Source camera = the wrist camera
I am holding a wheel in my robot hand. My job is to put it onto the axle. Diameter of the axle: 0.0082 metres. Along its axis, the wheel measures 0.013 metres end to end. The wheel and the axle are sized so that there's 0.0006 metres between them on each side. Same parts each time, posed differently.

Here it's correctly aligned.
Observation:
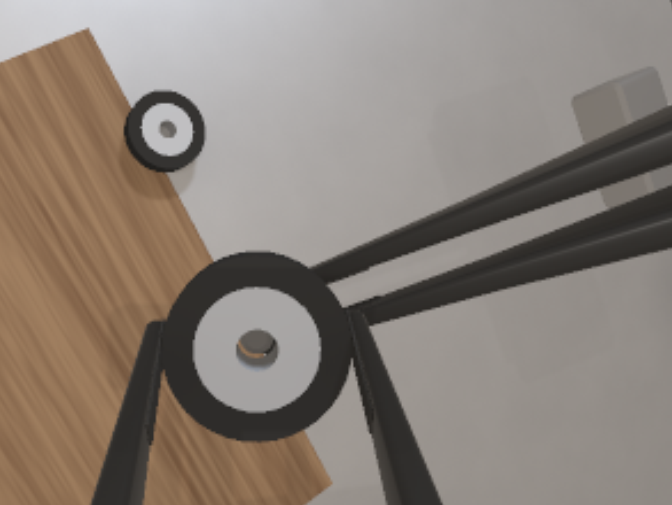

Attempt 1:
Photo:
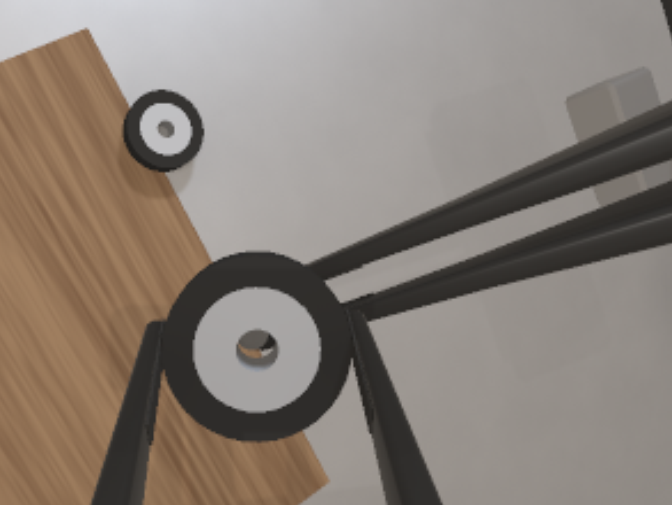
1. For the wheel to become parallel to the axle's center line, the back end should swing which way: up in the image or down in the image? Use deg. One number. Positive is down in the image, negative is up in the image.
0
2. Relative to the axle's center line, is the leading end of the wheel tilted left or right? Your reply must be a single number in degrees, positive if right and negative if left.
0
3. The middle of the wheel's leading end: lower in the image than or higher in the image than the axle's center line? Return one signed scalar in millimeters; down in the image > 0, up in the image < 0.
0.4
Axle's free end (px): (251, 334)
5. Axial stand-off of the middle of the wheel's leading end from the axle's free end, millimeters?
Unclear from nearly end-on: probably 0 to 13 mm. A side view would help.

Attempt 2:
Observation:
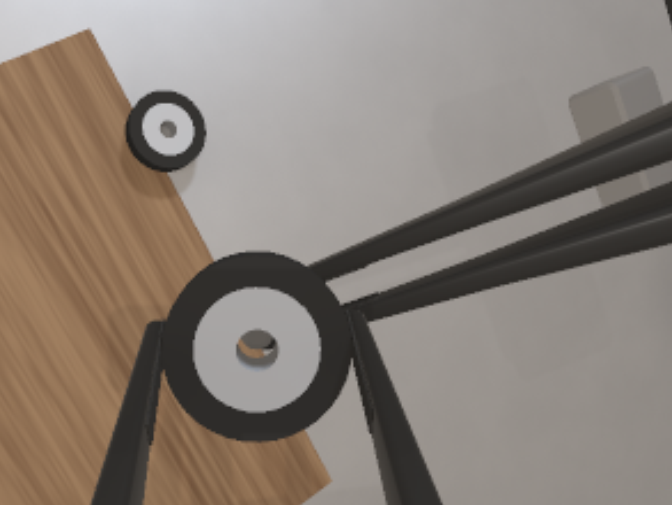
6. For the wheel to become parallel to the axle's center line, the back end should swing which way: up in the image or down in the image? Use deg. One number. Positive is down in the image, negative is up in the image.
0
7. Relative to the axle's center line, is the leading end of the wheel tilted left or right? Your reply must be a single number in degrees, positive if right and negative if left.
0
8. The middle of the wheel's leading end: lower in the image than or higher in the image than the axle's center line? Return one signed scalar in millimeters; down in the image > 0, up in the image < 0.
0.4
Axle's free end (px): (256, 334)
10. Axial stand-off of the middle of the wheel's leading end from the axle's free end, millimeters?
Unclear from nearly end-on: probably 0 to 14 mm. A side view would help.

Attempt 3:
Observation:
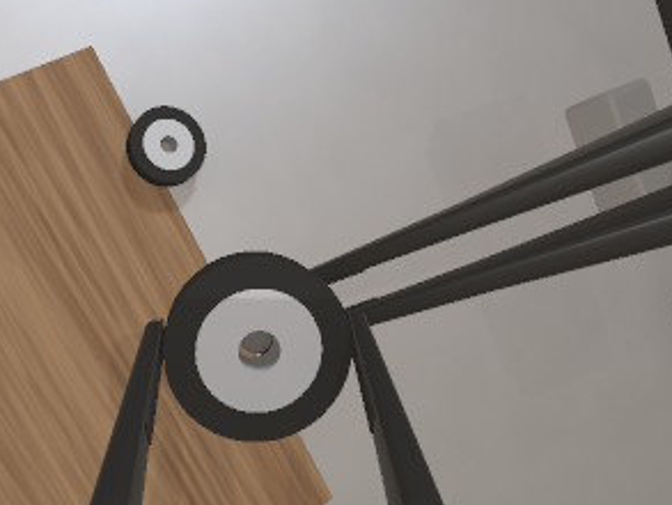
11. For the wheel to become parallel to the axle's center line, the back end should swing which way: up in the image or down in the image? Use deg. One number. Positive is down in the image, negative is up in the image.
-3
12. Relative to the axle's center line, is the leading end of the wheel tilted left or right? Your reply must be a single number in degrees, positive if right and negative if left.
-5
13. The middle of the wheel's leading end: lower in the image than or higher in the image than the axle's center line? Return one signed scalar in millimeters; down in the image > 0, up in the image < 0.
-0.3
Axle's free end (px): (255, 337)
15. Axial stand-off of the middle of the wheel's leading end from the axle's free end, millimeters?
Unclear from nearly end-on: probably 0 to 13 mm. A side view would help.
